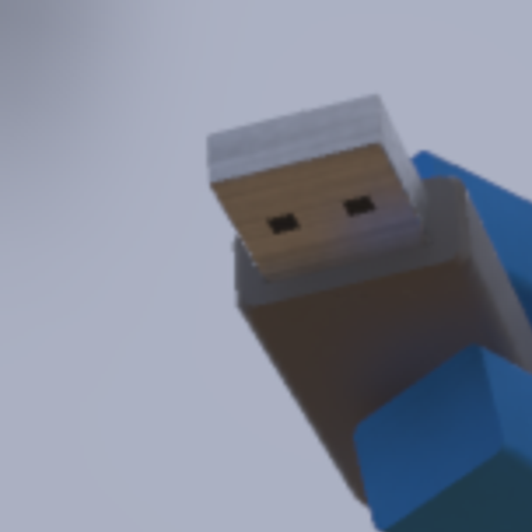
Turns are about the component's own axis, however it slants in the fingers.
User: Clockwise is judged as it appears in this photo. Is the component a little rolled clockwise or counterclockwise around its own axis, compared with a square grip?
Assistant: Clockwise
